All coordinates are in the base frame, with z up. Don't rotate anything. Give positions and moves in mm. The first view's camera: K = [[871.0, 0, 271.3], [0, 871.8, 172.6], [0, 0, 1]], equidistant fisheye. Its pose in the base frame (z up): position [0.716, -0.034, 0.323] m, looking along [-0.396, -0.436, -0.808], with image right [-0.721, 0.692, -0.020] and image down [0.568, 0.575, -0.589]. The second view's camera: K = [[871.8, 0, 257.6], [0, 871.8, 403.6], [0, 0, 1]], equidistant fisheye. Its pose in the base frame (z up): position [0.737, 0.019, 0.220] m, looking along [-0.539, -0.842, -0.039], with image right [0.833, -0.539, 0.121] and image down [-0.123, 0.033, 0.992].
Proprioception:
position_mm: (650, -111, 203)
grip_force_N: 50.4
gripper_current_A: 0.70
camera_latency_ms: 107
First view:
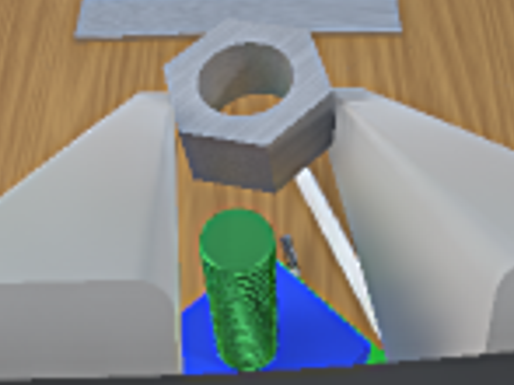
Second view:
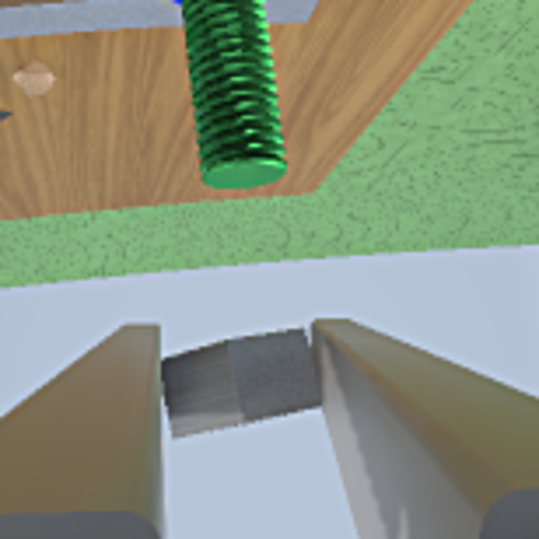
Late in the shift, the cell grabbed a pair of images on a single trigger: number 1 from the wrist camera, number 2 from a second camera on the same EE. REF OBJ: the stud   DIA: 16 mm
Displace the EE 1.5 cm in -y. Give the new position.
(650, -126, 203)
